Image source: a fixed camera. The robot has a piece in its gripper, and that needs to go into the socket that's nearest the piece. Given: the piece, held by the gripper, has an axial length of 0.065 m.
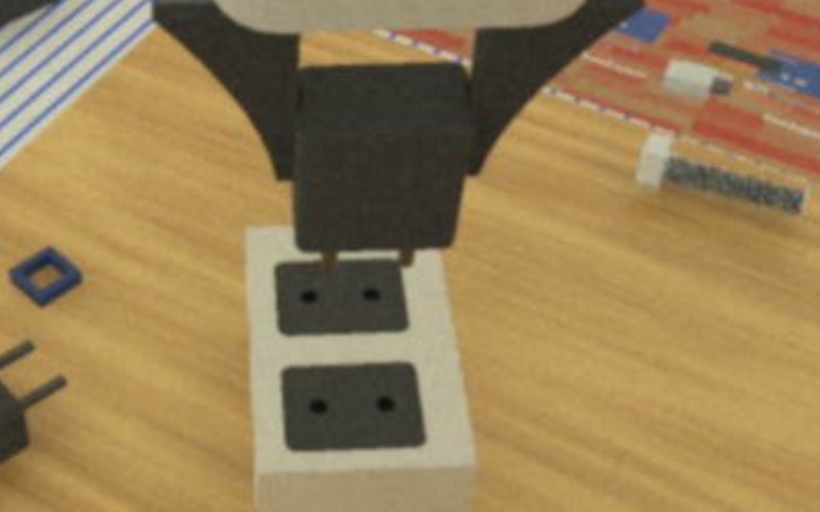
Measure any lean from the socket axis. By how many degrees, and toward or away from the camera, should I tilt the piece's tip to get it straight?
11 degrees, toward the camera.
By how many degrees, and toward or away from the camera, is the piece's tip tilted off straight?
11 degrees, away from the camera.
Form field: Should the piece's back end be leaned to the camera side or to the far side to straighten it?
The back end should be leaned 11° to the far side.
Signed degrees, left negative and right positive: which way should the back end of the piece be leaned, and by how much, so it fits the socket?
-2°
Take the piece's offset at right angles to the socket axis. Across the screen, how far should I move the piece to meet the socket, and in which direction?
2.5 mm to the left
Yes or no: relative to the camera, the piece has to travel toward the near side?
No
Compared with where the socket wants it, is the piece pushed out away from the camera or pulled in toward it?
Pulled in
